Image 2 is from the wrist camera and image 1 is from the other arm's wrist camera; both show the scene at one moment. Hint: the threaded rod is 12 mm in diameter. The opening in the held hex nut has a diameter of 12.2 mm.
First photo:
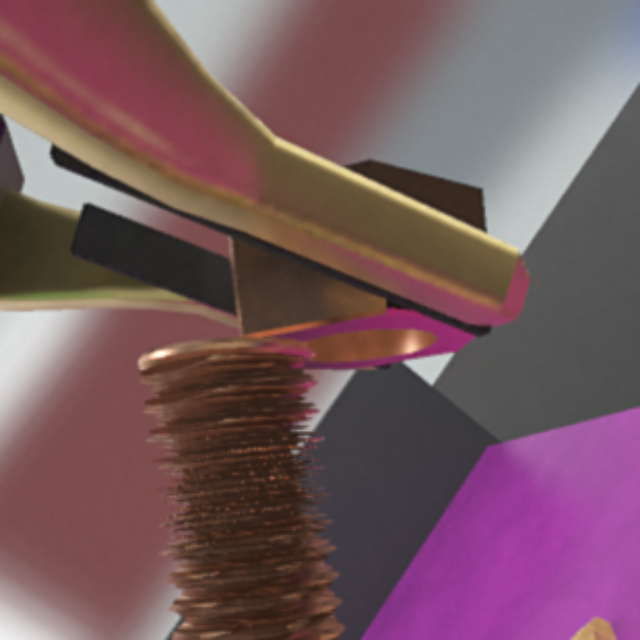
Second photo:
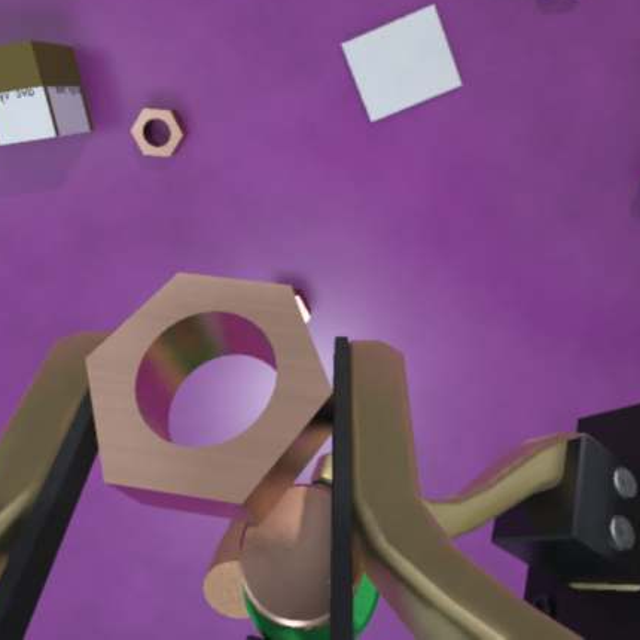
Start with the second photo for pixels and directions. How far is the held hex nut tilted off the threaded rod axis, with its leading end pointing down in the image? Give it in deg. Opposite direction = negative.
0

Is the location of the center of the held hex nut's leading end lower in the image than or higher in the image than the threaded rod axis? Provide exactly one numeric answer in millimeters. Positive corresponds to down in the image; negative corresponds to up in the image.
-12.2

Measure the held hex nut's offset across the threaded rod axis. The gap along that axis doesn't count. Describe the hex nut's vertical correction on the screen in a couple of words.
Move it down

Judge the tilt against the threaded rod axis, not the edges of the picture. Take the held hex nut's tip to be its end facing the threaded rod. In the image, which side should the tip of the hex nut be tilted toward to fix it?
Left

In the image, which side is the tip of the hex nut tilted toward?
Right

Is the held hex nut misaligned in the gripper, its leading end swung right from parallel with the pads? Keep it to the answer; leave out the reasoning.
Yes

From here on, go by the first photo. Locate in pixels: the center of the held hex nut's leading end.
(363, 346)

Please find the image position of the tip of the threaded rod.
(226, 352)

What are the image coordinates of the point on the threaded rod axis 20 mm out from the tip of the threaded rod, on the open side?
(189, 39)

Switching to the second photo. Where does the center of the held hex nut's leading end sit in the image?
(229, 411)

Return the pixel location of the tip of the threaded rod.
(301, 550)

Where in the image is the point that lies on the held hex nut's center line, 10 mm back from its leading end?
(206, 375)

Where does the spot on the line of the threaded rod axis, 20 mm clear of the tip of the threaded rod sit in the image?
(285, 514)

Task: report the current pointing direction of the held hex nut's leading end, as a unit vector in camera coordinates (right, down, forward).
[0.04, 0.56, 0.83]

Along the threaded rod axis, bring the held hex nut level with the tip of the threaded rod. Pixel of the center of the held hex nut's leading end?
(231, 415)

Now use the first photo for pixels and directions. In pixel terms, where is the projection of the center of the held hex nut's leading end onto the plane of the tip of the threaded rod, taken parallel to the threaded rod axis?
(364, 361)

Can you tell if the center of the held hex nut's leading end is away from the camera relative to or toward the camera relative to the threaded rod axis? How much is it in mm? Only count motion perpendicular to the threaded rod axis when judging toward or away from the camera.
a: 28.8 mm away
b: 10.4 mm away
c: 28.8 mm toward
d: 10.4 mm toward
b

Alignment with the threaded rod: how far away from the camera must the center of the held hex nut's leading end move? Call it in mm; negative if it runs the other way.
-10.4
